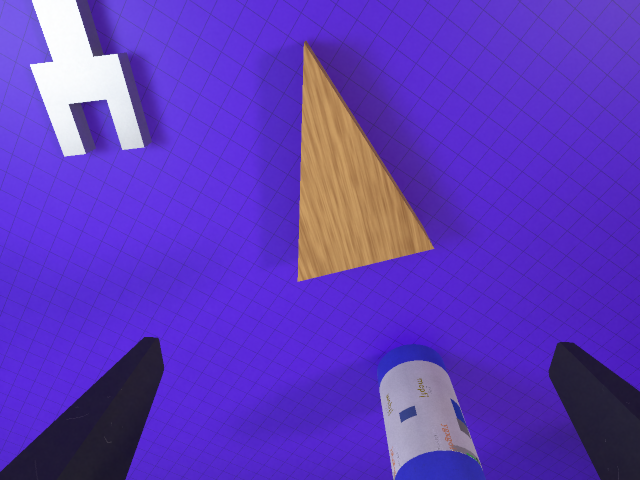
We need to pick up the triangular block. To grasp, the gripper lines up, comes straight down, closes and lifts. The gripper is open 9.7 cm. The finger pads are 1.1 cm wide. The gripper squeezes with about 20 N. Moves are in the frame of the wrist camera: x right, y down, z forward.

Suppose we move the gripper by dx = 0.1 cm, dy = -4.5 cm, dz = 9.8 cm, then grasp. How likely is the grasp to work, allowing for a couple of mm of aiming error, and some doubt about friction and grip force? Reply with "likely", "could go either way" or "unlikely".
could go either way

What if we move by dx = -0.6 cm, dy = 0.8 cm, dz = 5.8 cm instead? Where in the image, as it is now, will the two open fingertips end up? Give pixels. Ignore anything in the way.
(200, 334) and (455, 337)
